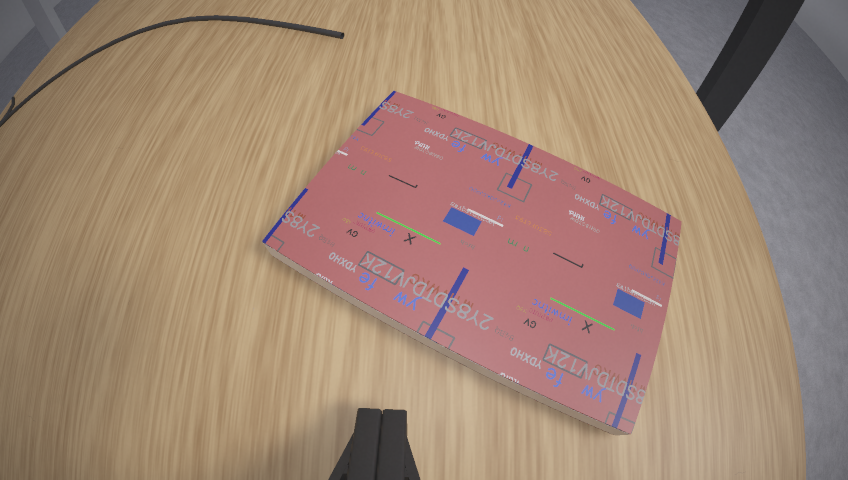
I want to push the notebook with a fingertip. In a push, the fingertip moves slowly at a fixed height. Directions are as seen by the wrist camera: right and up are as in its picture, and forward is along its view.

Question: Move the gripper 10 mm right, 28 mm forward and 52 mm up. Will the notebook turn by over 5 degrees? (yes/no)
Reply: yes

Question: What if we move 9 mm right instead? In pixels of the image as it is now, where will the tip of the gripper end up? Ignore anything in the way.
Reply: (412, 421)
